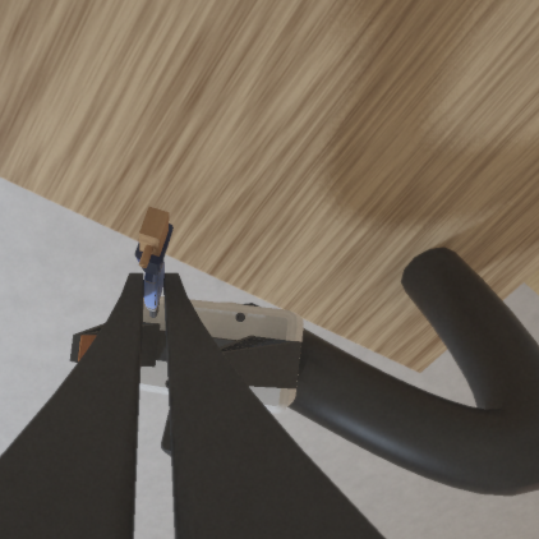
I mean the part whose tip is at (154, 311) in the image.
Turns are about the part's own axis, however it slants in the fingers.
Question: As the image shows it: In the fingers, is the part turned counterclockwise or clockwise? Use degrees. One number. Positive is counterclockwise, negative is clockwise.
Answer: -18.2
